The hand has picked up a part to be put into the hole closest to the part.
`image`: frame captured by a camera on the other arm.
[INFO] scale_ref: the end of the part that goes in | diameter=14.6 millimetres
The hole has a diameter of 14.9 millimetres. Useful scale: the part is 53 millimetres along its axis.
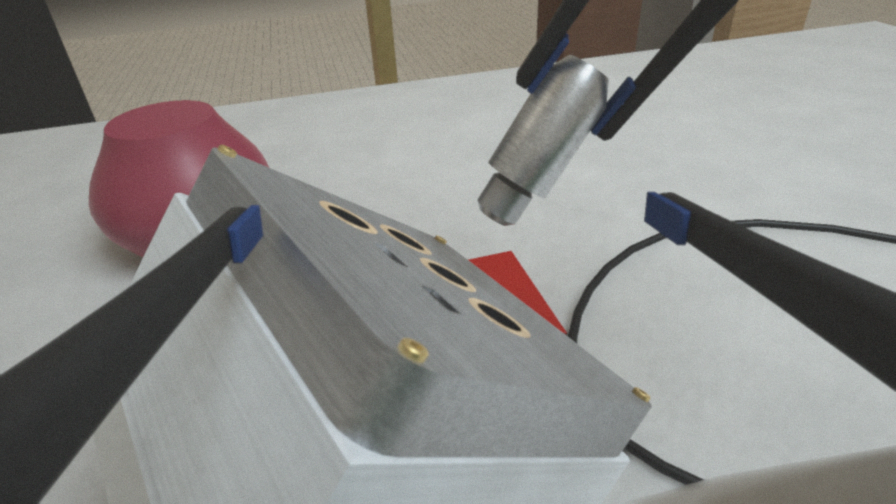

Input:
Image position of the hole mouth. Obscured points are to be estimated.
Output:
(448, 274)
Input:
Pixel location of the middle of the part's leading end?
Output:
(492, 217)
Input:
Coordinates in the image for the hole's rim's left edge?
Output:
(428, 262)
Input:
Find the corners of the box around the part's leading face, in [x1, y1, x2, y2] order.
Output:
[479, 208, 506, 226]
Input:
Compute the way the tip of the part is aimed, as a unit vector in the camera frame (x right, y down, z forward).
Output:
[-0.51, 0.82, 0.26]
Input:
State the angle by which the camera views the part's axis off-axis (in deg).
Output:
80°
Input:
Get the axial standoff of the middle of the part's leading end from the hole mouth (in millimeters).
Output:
23 mm
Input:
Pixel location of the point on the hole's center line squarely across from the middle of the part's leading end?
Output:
(484, 212)
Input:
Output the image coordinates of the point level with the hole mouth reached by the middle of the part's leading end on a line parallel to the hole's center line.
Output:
(457, 278)
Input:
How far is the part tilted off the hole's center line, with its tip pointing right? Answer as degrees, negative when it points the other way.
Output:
-2
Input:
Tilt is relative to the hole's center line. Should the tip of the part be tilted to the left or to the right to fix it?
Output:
The tip should be tilted to the right.
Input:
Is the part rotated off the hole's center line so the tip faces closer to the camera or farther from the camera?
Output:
Farther
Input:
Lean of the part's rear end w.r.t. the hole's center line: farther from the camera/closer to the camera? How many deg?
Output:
Closer, 7°
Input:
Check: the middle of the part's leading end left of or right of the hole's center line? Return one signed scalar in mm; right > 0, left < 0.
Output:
3
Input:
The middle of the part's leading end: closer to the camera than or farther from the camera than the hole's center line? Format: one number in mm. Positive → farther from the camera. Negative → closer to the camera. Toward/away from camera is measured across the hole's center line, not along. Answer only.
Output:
3
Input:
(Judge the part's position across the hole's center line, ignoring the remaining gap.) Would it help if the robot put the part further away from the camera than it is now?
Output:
No
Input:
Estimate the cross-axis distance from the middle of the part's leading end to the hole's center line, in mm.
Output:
4 mm
